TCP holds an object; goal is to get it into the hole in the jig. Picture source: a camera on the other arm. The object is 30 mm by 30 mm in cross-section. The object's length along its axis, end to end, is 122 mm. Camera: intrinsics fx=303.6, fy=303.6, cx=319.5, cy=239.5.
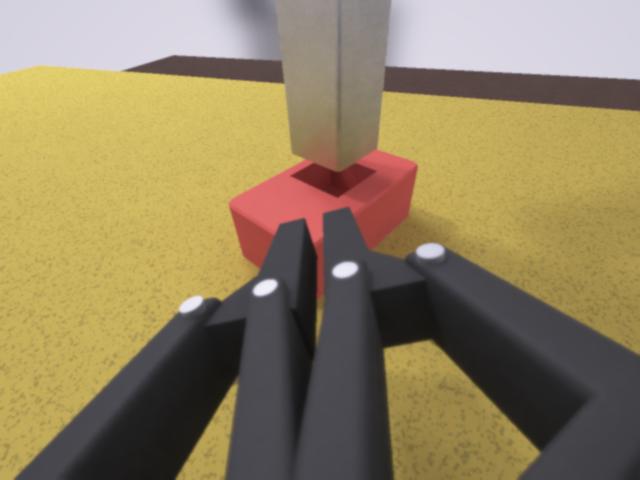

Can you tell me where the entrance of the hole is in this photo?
(333, 173)
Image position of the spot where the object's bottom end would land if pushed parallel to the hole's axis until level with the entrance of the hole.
(334, 172)
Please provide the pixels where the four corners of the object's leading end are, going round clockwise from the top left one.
(289, 152), (331, 132), (379, 147), (339, 172)
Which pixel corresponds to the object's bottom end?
(334, 150)
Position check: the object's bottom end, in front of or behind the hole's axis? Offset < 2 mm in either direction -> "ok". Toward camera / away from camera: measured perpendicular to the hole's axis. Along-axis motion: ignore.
ok
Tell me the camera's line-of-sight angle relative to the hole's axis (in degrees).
61 deg
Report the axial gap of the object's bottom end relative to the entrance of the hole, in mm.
12 mm
